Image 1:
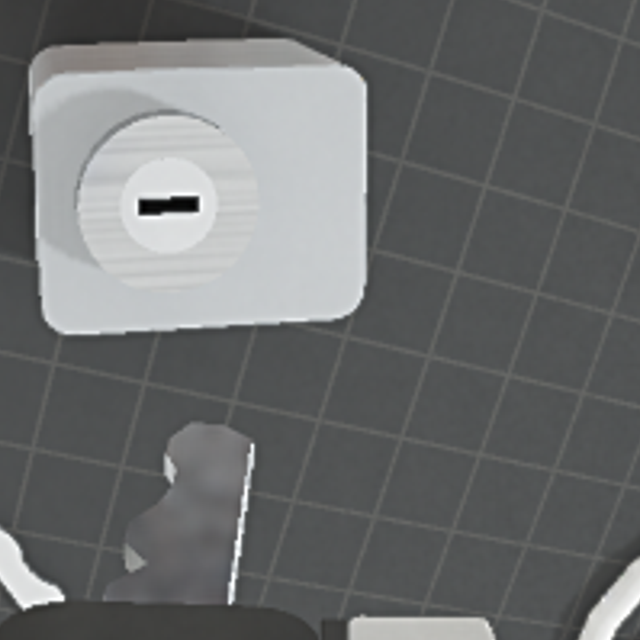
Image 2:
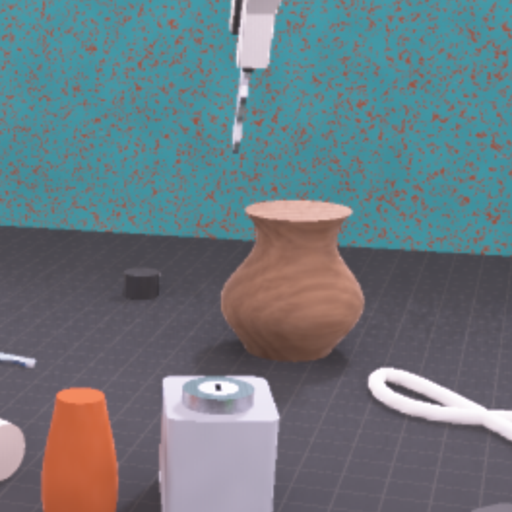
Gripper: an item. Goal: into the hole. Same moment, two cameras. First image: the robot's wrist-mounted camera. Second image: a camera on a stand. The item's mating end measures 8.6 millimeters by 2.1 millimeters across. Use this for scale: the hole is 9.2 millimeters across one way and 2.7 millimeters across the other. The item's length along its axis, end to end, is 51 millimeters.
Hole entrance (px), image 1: [168, 205]
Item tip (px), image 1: [205, 434]
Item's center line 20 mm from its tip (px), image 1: [179, 548]
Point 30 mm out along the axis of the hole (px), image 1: [195, 255]
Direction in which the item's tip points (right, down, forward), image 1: [0.03, -0.40, 0.92]
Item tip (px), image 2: [235, 152]
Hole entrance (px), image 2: [218, 387]
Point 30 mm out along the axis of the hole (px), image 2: [222, 310]
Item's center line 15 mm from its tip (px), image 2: [240, 110]
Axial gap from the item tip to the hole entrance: 88.1 mm
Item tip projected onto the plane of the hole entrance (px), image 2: [222, 393]
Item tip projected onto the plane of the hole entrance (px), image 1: [123, 213]
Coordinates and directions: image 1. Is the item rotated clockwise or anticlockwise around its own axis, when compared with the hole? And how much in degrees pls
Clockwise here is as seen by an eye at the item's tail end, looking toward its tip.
0°
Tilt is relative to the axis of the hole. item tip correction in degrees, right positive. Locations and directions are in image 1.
-14
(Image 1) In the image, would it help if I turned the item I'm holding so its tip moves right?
No
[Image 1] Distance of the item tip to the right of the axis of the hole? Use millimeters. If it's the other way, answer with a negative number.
-6.9
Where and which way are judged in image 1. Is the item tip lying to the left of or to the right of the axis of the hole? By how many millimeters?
6.9 mm left
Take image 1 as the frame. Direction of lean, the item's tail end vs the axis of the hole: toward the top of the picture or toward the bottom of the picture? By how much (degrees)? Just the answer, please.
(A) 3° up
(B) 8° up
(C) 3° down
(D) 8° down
C
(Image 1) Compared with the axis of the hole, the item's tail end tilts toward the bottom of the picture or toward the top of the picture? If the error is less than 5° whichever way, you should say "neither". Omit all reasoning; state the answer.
neither
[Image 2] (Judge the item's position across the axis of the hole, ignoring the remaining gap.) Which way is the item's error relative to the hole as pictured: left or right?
Right
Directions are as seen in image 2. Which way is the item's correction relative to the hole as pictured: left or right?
Left
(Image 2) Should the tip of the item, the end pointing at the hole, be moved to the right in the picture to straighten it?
Yes
